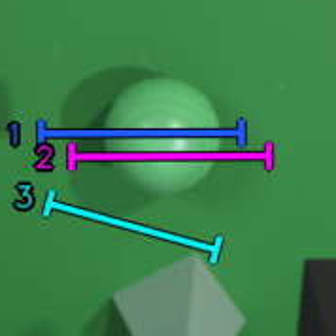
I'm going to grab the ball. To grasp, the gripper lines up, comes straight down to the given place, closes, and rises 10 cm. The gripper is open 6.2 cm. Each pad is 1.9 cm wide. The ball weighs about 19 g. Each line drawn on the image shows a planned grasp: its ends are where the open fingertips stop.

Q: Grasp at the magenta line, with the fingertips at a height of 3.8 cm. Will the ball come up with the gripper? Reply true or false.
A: false
